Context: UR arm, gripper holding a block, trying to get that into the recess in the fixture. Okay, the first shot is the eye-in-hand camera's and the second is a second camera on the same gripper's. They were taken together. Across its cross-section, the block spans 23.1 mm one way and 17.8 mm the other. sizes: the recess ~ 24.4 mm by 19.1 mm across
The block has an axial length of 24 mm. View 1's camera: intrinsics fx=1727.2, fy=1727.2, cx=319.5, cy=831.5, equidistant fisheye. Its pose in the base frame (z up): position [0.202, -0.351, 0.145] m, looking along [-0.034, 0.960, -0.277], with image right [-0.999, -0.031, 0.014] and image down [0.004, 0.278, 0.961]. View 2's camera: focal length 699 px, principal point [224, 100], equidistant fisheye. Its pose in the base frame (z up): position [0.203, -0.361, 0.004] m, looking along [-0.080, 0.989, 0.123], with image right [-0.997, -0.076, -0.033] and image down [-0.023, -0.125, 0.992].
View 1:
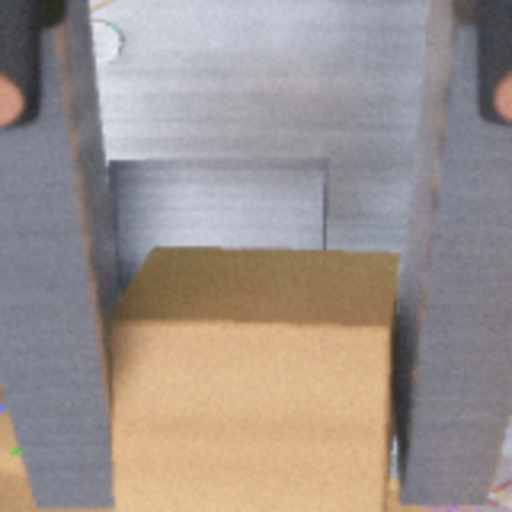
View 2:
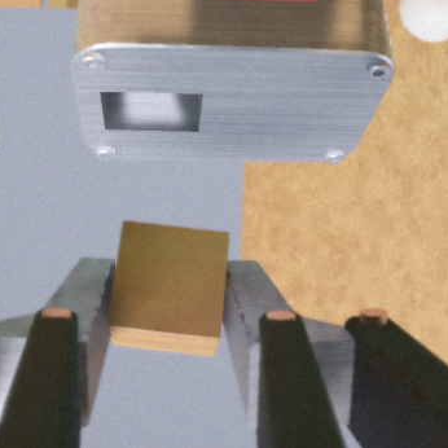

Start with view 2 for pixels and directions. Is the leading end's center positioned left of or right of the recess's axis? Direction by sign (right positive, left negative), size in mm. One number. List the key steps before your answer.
Leading end at [175, 240], recess at [151, 112]
Gap along the axis ≈ 33.0 mm
Pushed straight in, it lands at [177, 113]
Its miss has a component of 25.5 px right
Scale that way ≈ 4.04 px/mm
Offset = 25.5 / 4.04 = 6.3 mm
So: 6.3
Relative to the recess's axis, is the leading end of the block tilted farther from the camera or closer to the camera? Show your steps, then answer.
Leading end at [175, 240]
20 mm back along its center line: [165, 325]
If it were straight, that would be at [175, 326]
The difference has a component of 0.6 px closer to the camera
At about 0.95 px/mm, that's 0.6 / 0.95 = 0.6 mm
Its rear end leans asin(0.6 / 20) = 2° that way, so its leading end points farther from the camera
So: farther
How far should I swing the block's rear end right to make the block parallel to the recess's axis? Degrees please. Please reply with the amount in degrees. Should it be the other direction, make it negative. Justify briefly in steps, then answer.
Leading end at [175, 240]
20 mm back along its center line: [165, 325]
If it were straight, that would be at [175, 326]
The difference has a component of 9.9 px left
At about 4.63 px/mm, that's 9.9 / 4.63 = 2.1 mm
Its rear end leans asin(2.1 / 20) = 6° that way, so its leading end points right
So: 6
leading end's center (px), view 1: [276, 336]
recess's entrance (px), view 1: [218, 239]
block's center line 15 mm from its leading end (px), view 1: [259, 389]
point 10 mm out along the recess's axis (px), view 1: [216, 265]
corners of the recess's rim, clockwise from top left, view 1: [107, 159], [328, 158], [325, 317], [112, 319]
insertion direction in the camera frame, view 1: [-0.03, -0.59, 0.81]
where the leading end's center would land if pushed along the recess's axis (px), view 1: [274, 238]
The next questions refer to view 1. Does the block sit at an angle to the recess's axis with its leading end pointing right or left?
right
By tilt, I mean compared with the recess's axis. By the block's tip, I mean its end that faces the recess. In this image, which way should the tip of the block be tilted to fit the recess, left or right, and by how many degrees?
Left, 6 degrees
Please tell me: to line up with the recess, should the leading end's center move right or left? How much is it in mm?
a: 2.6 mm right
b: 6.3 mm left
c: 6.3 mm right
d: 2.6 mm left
b
